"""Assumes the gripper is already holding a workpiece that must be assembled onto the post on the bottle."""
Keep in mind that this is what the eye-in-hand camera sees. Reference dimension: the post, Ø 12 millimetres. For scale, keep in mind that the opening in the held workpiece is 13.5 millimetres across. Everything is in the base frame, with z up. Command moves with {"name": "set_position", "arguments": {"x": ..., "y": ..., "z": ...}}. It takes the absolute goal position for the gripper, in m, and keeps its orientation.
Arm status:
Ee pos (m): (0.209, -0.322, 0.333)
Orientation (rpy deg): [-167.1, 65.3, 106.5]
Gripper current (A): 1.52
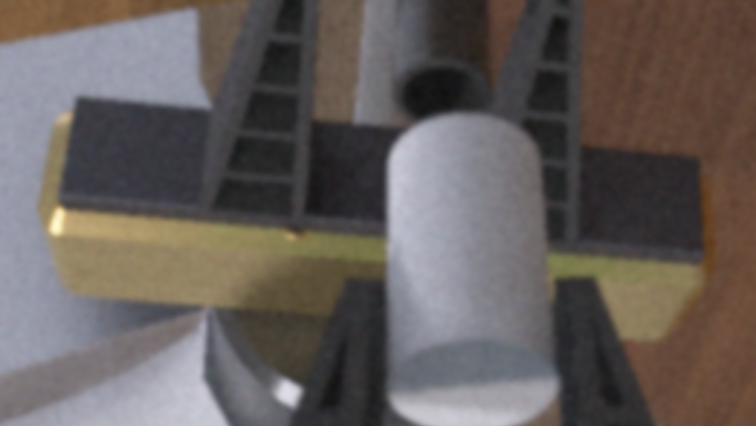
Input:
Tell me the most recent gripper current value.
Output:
1.52 A
